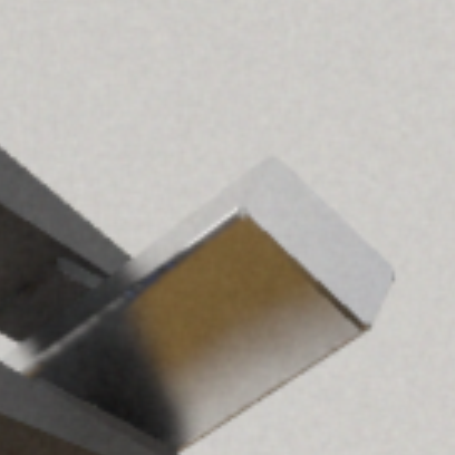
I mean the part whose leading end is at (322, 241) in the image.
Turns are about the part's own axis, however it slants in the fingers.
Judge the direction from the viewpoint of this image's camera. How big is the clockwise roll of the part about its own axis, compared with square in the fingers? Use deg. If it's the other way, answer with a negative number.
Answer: 16
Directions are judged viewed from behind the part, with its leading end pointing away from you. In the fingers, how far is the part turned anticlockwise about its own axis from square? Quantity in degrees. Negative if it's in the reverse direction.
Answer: 16
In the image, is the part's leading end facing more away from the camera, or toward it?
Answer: toward
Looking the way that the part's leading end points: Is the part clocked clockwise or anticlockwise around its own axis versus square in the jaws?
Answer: anticlockwise
